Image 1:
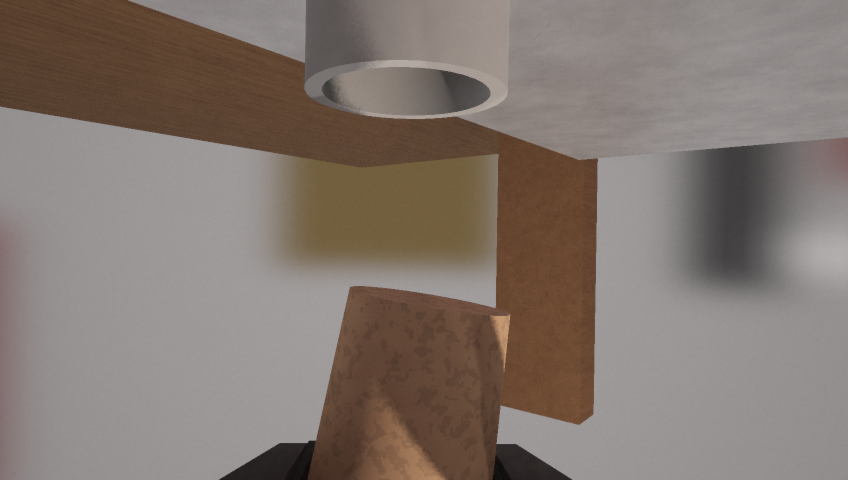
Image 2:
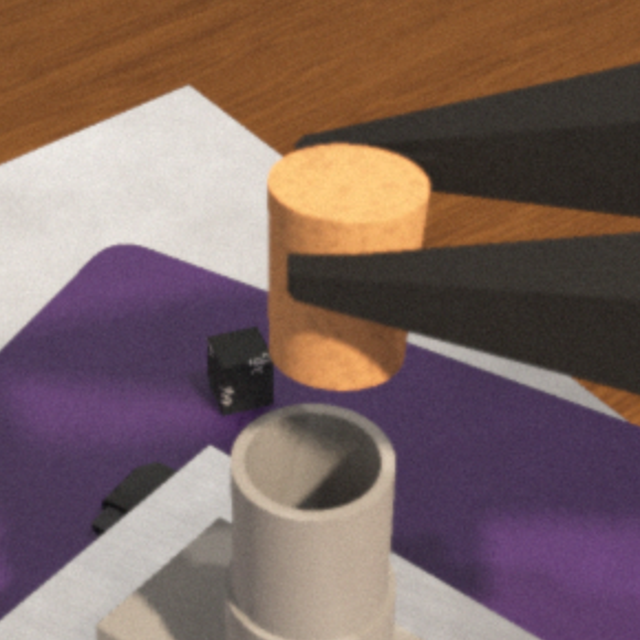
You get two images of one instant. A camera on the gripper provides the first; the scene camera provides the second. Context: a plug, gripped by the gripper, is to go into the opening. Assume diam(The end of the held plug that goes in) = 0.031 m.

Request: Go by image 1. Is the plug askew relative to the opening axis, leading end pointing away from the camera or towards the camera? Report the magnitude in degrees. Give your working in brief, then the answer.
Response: Leading end at [429, 299]
30 mm back along its center line: [402, 466]
If it were straight, that would be at [426, 466]
The difference has a component of 2.8 px towards the camera
At about 2.53 px/mm, that's 2.8 / 2.53 = 1.1 mm
Its tail end leans asin(1.1 / 30) = 2° that way, so its leading end points away from the camera
=> away, 2°
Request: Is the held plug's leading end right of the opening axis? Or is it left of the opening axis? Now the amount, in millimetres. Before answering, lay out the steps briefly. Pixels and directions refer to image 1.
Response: Leading end at [429, 299], opening at [406, 95]
Gap along the axis ≈ 38.2 mm
Pushed straight in, it lands at [433, 88]
Its miss has a component of 26.5 px right
Scale that way ≈ 5.4 px/mm
Offset = 26.5 / 5.4 = 4.9 mm
=> right, 4.9 mm
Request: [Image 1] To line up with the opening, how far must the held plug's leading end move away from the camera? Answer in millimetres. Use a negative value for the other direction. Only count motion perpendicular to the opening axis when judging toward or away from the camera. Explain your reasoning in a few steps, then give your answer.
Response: Image 1: leading end at [429, 299], opening at [406, 95]
Image 2: leading end at [336, 351], opening at [312, 460]
Let g be the gap along the axis, d the offset away from image 1's camera, and s the offset to the right in image 1
s ≈ 4.9 mm
In image 1 it looks 35.4 mm out along the axis: 0.96 g + 0.27 d - 0.01 s = 35.4
In image 2 it looks 4.6 mm across the axis (right is positive): -1.0 d + 0.01 s = 4.6
Solving: g = 38.2 mm, d = -4.6 mm
=> 4.6
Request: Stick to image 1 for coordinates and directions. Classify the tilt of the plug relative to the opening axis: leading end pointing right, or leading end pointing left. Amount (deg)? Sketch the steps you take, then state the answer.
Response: Leading end at [429, 299]
30 mm back along its center line: [402, 466]
If it were straight, that would be at [426, 466]
The difference has a component of 24.4 px left
At about 5.58 px/mm, that's 24.4 / 5.58 = 4.4 mm
Its tail end leans asin(4.4 / 30) = 8° that way, so its leading end points right
=> right, 8°
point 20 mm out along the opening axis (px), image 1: [404, 200]
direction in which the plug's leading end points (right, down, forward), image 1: [0.16, -0.99, 0.04]
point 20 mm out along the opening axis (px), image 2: [314, 397]
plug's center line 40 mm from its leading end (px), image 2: [348, 187]
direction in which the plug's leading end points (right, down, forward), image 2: [-0.03, 0.83, 0.55]
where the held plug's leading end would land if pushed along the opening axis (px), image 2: [332, 476]
